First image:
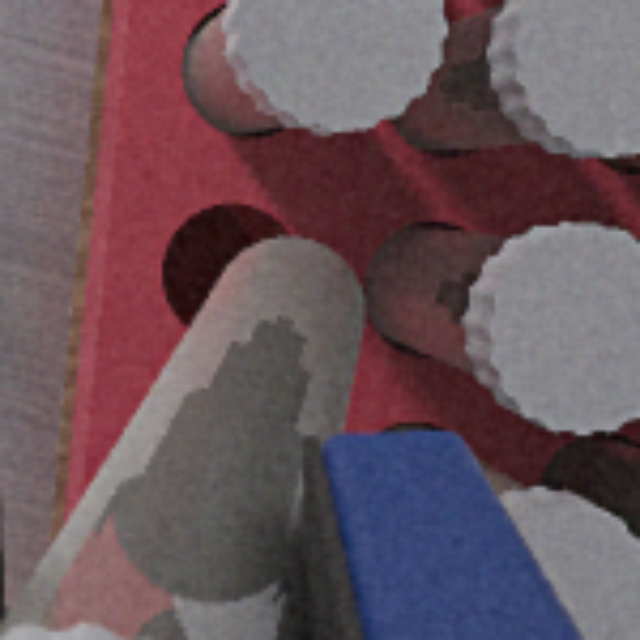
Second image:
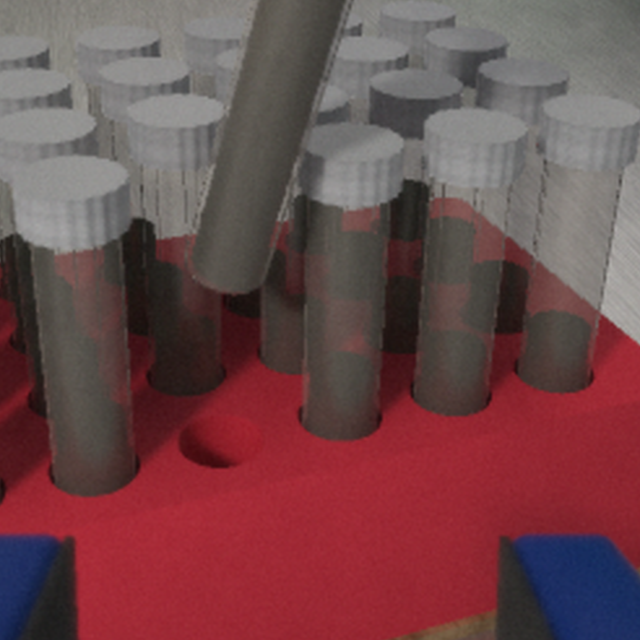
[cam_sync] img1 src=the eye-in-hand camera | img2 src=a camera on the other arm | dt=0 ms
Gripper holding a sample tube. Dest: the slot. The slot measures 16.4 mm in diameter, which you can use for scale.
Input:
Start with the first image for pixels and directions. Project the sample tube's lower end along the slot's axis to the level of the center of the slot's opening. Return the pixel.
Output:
(243, 286)
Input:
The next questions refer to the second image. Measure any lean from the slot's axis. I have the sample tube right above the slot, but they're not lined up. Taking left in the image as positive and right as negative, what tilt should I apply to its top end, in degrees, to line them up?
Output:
13°
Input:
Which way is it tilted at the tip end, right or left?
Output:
left
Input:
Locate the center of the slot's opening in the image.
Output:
(221, 440)
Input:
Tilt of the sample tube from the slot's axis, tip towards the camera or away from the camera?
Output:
away
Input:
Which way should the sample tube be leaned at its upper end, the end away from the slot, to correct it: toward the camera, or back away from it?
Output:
Back away from it
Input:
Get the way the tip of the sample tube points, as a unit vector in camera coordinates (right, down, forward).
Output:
[-0.26, 0.78, 0.58]
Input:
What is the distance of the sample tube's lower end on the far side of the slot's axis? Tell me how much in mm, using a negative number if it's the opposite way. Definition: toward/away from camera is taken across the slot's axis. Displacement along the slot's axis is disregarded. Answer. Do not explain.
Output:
2
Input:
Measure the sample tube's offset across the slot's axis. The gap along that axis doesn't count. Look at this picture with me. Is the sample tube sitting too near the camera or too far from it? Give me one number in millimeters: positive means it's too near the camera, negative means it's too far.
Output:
-2 mm
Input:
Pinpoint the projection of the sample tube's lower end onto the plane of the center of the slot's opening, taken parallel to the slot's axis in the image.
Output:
(226, 434)
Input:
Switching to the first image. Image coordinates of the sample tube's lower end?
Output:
(290, 309)
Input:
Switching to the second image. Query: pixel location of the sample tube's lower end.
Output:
(224, 270)
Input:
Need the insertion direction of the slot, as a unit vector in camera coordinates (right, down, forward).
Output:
[-0.01, 0.88, 0.47]
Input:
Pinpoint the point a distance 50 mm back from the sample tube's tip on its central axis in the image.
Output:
(299, 9)
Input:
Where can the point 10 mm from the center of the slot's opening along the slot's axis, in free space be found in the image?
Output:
(220, 396)
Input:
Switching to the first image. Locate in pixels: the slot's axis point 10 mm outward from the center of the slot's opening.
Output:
(242, 278)
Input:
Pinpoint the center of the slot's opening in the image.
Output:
(231, 273)
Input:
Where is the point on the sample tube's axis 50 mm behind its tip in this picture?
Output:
(222, 480)
